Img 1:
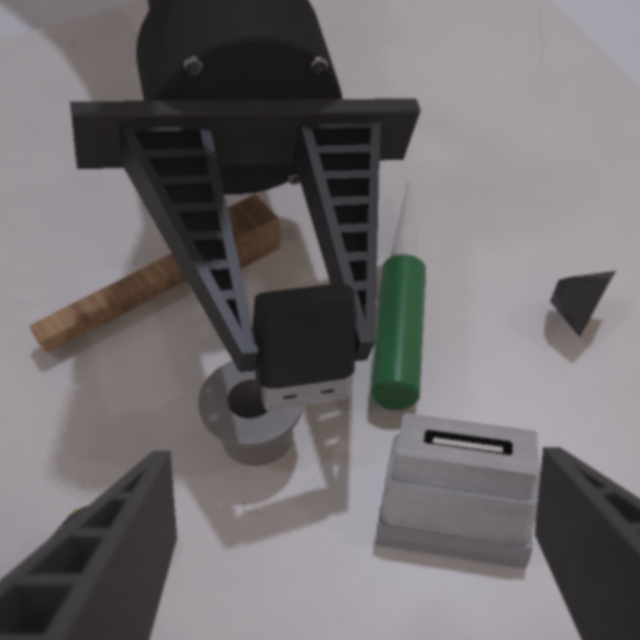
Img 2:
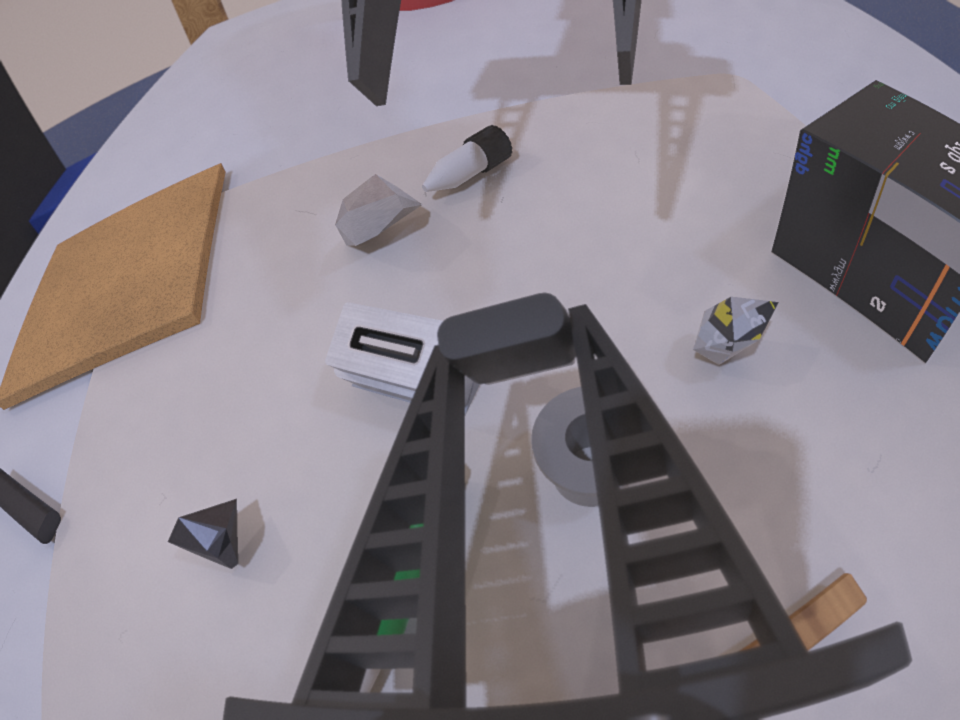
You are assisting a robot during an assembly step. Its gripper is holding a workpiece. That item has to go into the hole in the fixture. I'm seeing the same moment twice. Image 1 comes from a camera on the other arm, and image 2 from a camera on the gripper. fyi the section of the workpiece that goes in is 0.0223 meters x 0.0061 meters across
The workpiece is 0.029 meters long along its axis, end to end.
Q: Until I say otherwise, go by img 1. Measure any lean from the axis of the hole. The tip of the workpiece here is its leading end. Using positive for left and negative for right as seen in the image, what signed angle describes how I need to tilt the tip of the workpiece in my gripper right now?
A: 2°
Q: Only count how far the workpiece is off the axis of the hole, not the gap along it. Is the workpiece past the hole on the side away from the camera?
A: Yes
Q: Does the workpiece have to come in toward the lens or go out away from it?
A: in
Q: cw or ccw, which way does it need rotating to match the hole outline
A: cw
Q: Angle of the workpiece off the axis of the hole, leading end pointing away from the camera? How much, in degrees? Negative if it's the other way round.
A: 0
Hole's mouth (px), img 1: (468, 442)
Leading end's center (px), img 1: (305, 399)
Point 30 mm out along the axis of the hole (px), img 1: (486, 340)
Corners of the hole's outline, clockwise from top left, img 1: (425, 428), (512, 441), (512, 456), (422, 443)
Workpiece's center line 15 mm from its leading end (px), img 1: (305, 348)
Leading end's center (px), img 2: (527, 363)
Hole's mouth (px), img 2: (385, 344)
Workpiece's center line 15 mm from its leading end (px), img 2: (514, 346)
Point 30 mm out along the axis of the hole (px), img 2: (327, 308)
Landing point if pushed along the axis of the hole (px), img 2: (534, 370)
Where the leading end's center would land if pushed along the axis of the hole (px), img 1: (304, 423)
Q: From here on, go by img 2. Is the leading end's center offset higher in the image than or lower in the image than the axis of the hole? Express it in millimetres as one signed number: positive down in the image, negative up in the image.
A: +10.7
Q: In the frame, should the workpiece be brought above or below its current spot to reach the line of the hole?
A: Above
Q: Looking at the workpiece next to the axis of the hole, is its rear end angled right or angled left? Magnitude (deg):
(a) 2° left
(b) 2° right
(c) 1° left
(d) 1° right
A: b
